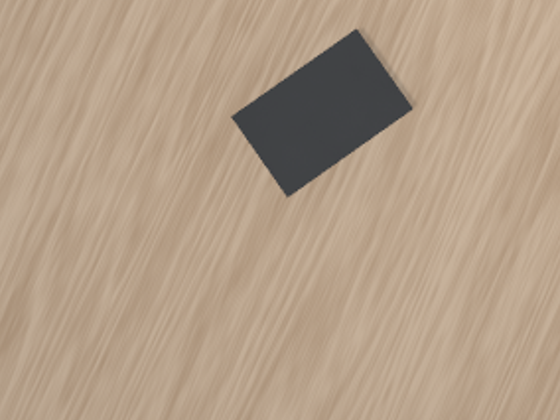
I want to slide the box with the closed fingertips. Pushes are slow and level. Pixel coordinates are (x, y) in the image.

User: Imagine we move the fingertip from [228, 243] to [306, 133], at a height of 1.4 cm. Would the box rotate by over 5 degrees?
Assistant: No.
